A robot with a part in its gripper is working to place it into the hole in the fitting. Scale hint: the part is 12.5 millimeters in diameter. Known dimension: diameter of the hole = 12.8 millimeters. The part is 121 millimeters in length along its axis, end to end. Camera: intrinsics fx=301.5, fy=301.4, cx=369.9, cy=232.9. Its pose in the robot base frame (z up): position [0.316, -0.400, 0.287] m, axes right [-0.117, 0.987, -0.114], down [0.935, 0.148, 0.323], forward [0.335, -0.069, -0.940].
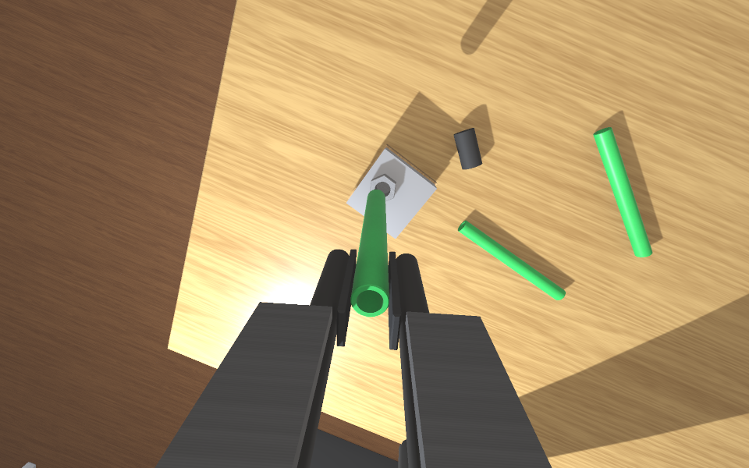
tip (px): (376, 198)
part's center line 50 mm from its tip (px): (374, 223)
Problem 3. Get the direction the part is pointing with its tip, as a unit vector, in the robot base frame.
[-0.05, -0.09, -1.00]
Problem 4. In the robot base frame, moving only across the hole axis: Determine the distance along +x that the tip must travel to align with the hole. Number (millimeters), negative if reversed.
0.6
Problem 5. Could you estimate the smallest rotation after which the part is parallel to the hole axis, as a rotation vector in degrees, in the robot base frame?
[5, -3, 0]
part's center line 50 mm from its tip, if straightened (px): (367, 218)
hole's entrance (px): (382, 189)
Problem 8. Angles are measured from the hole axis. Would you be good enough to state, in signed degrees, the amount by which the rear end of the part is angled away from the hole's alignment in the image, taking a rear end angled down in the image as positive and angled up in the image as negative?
+4°
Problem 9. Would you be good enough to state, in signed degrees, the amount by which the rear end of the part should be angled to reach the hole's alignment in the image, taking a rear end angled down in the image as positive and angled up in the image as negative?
-4°
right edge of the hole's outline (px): (390, 189)
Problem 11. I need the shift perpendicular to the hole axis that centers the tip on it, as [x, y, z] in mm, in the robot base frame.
[0.6, 1.6, 0.0]
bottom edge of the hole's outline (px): (382, 197)
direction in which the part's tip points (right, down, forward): [0.04, -0.38, 0.92]
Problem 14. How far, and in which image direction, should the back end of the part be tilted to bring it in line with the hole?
5° to the left
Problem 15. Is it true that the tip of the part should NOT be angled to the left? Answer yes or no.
yes
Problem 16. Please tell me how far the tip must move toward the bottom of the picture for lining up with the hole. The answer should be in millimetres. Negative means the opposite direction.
0.8
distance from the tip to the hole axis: 1.8 mm
